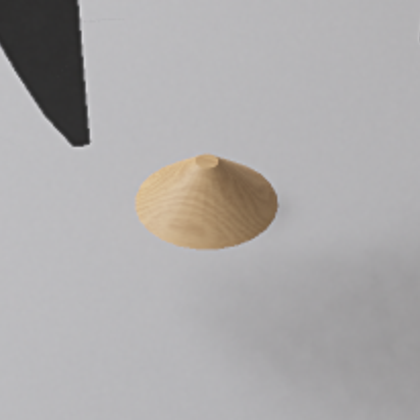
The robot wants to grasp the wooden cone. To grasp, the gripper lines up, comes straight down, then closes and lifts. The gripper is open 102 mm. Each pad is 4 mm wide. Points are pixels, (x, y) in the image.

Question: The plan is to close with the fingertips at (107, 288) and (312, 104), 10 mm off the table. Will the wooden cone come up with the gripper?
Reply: No.
